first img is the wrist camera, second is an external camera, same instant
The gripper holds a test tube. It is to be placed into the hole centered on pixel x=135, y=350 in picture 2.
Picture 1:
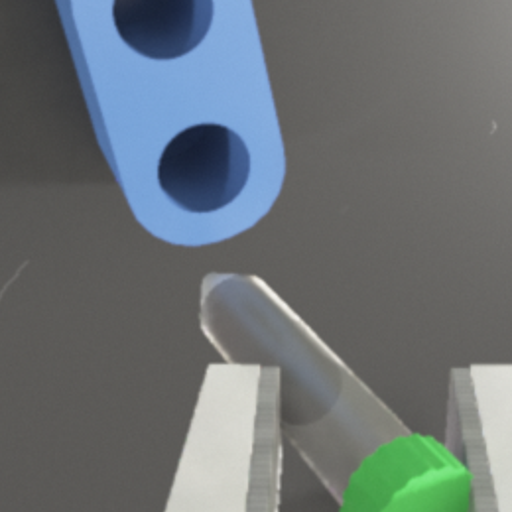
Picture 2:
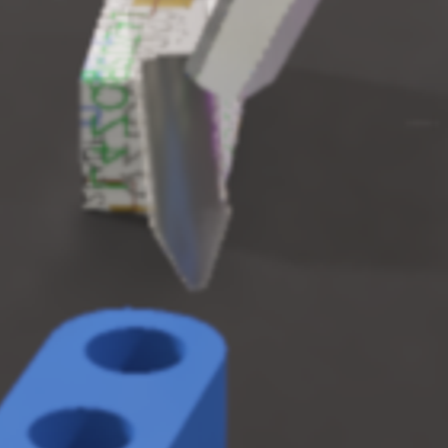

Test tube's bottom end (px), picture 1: [210, 281]
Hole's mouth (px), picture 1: [204, 168]
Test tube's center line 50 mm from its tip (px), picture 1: [372, 463]
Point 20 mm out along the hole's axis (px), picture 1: [241, 217]
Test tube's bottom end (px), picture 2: [196, 286]
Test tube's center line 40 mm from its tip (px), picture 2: [169, 24]
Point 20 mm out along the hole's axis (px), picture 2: [135, 221]
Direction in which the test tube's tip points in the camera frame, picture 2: [0.11, 0.95, 0.29]
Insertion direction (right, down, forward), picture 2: [0.02, 0.93, 0.35]
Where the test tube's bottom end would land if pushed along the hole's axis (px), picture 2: [196, 300]
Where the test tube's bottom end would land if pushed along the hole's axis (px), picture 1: [207, 275]

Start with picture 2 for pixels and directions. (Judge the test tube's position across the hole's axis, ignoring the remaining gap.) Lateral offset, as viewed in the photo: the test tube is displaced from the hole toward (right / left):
Right

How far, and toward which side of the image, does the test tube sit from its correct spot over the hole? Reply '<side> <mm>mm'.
right 9mm

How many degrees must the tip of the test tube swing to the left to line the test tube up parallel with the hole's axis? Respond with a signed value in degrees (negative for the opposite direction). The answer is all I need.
5.6

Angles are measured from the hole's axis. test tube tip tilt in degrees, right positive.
5.6

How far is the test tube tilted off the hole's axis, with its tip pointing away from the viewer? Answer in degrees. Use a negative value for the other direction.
-3.6

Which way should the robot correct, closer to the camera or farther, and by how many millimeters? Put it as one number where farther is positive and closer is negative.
-16 mm

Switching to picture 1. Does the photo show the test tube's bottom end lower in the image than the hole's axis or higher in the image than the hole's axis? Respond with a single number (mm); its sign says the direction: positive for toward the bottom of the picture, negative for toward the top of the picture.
18

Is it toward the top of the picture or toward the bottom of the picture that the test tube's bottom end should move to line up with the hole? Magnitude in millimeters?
Up, 18 mm
